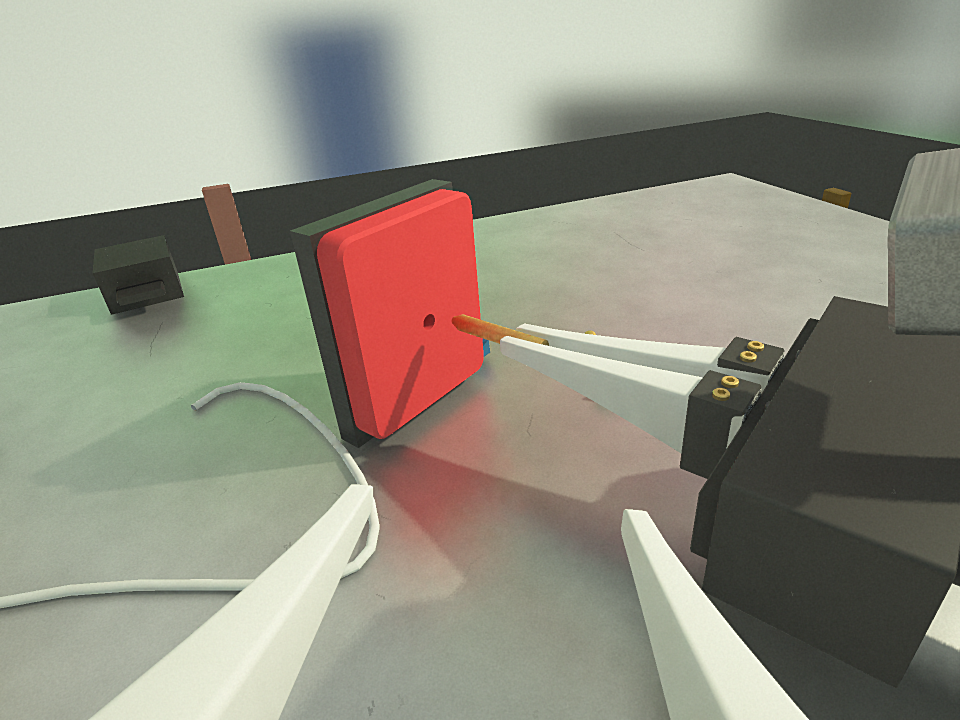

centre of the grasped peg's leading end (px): (454, 320)
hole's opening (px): (429, 322)
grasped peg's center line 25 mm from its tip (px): (497, 333)
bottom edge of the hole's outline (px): (426, 330)
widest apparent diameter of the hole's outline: 17 px
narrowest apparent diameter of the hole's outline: 11 px
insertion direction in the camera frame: [-0.79, -0.27, 0.56]
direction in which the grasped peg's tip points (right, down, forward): [-0.79, -0.27, 0.56]
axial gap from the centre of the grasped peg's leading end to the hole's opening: 12.0 mm
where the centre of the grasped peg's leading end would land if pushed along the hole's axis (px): (434, 314)
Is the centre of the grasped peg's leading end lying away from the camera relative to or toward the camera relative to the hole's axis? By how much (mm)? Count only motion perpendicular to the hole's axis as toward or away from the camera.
away, 2.2 mm
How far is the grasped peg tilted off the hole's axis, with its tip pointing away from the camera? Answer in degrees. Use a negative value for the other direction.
0.0
